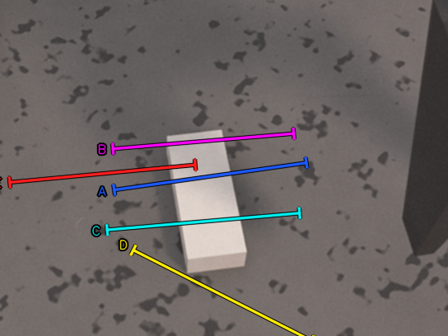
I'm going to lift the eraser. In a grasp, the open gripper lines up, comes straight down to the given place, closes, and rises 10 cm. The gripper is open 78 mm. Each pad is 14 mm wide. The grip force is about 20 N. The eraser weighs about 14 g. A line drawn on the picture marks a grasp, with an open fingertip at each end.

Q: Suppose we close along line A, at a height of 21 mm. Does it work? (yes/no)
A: no
